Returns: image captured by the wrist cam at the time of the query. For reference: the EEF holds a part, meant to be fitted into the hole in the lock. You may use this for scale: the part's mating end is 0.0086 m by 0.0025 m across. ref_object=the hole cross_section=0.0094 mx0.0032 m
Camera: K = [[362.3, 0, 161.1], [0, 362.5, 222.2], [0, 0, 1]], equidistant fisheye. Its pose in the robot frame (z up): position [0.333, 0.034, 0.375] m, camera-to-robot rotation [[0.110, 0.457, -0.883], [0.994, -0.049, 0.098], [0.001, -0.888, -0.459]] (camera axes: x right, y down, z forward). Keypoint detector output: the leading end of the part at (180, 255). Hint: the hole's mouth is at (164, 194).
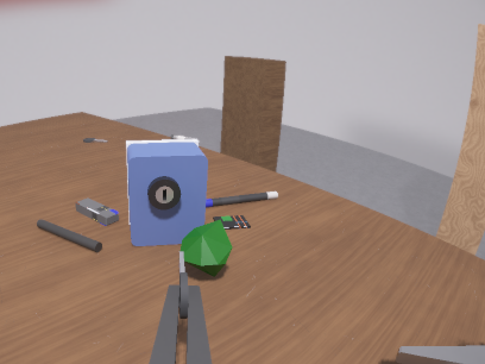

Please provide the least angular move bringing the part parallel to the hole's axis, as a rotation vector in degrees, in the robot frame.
[0, 0, 7]
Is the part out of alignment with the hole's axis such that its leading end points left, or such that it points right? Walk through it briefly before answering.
Leading end at (180, 255)
30 mm back along its center line: (182, 285)
If it were straight, that would be at (189, 285)
The difference has a component of 6.7 px left
At about 1.92 px/mm, that's 6.7 / 1.92 = 3.5 mm
Its rear end leans asin(3.5 / 30) = 7° that way, so its leading end points right
So: Right
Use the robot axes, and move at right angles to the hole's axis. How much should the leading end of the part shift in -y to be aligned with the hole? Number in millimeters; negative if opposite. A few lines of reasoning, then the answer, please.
Move right ≈ 1.0 mm, along [0.00, 0.96, 0.27]
Move away from the camera ≈ -2.9 mm, along [0.00, 0.27, -0.96]
y: 1.0 × 0.96 + -2.9 × 0.27 = 0.2 mm
So: -0.2
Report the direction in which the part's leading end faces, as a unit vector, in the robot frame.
[-0.99, 0.12, 0.00]
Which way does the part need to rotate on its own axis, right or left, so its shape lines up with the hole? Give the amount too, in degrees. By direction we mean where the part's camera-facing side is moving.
Can't tell exactly from this view: somewhere between 23° left and 6° right. A closer look or another angle would help.
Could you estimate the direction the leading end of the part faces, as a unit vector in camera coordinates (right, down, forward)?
[0.01, -0.46, 0.89]
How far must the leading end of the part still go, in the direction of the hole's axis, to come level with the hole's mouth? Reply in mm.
84.0 mm
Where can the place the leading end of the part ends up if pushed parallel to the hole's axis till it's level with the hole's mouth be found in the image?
(164, 198)
